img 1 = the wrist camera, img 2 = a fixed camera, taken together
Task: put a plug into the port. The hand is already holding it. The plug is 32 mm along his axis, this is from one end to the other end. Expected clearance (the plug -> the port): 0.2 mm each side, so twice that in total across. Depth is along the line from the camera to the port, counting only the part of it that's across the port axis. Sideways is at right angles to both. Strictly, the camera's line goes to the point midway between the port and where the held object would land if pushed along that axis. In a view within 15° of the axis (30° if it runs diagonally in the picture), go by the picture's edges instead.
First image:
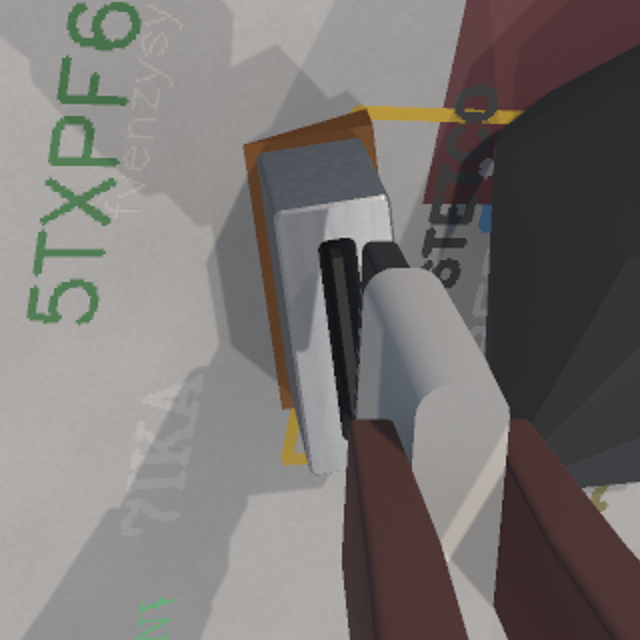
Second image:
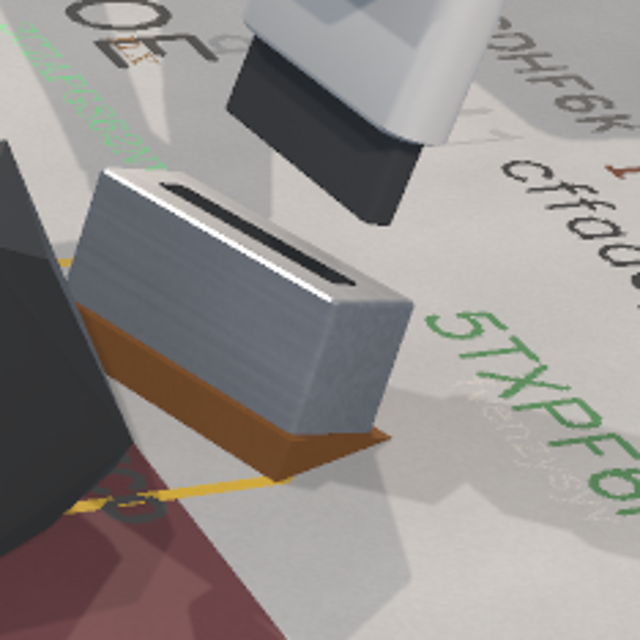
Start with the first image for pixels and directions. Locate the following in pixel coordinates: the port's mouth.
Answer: (349, 342)
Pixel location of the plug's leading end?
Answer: (374, 357)
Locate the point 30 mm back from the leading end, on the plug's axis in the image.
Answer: (447, 534)
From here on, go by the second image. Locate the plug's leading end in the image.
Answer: (304, 166)
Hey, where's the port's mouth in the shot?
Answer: (255, 232)
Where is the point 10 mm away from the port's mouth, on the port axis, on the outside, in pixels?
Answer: (282, 149)
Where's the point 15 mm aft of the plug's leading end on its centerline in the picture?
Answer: (355, 42)
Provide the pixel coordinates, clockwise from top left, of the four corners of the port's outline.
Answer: (153, 182), (181, 184), (361, 285), (334, 284)
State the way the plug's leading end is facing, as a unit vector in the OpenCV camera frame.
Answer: [-0.35, 0.88, 0.32]
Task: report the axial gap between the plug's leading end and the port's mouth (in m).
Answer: 0.0099 m
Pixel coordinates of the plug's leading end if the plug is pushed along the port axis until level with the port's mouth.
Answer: (277, 249)
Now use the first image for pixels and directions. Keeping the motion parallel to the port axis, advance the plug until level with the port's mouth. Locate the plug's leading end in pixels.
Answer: (356, 307)
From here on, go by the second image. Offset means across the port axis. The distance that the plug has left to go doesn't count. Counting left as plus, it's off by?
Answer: -2.9 mm
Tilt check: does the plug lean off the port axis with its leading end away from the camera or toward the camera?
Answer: Away
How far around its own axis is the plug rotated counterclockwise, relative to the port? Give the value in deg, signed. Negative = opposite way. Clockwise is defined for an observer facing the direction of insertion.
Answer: -10
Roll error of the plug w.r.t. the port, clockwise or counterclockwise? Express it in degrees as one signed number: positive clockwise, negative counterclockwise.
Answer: 10
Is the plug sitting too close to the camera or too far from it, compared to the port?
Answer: Too close
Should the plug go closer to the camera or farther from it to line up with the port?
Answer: Farther
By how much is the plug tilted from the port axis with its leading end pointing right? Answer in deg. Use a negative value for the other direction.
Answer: -4
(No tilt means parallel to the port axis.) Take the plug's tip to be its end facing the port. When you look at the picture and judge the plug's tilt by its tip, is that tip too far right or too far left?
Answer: The tip is too far left.
